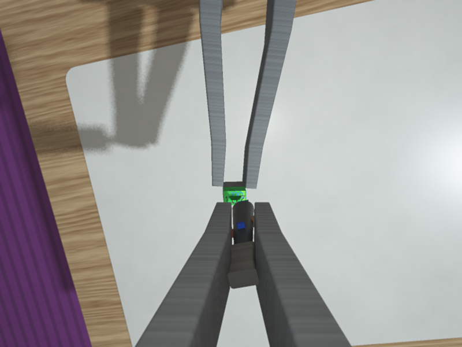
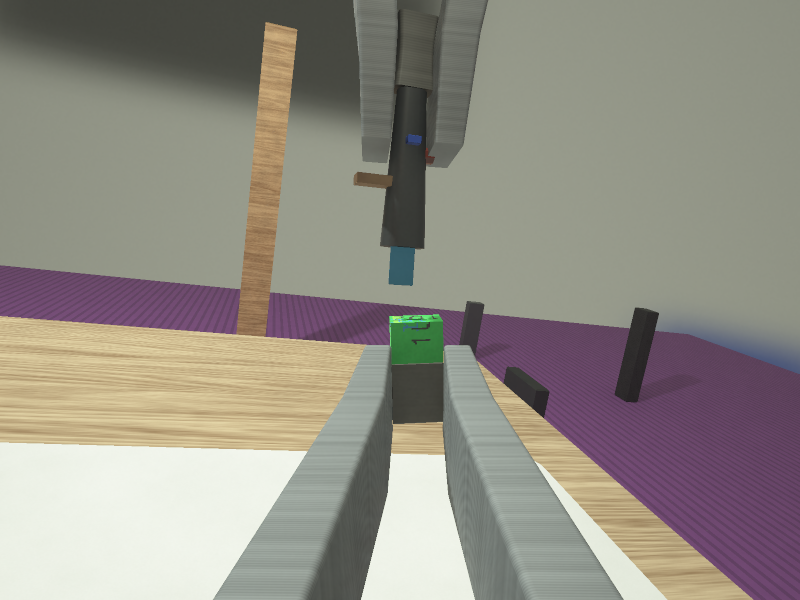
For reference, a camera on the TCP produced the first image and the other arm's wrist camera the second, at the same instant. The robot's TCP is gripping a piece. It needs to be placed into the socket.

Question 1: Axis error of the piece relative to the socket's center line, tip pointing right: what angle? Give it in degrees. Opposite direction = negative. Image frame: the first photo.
7

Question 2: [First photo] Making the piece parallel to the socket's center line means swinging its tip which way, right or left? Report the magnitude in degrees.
Left, 7°

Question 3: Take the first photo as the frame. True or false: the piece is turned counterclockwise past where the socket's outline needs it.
True

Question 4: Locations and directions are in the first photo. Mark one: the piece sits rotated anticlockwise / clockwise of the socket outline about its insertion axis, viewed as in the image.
anticlockwise

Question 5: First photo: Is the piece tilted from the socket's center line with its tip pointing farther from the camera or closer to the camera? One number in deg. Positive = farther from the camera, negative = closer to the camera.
-6

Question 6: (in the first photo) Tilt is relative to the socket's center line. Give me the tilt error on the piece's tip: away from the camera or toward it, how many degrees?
Toward the camera, 6°
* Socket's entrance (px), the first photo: (235, 198)
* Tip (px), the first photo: (243, 201)
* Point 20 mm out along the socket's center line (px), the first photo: (237, 209)
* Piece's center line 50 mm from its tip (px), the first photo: (243, 261)
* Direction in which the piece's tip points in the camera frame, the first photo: [0.03, -0.31, 0.95]
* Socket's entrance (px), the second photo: (415, 318)
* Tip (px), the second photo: (399, 285)
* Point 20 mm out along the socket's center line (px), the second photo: (414, 231)
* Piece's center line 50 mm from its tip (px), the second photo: (413, 61)
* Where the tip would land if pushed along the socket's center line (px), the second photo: (400, 319)
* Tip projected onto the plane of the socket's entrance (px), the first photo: (241, 197)

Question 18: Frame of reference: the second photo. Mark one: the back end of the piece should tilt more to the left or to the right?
left
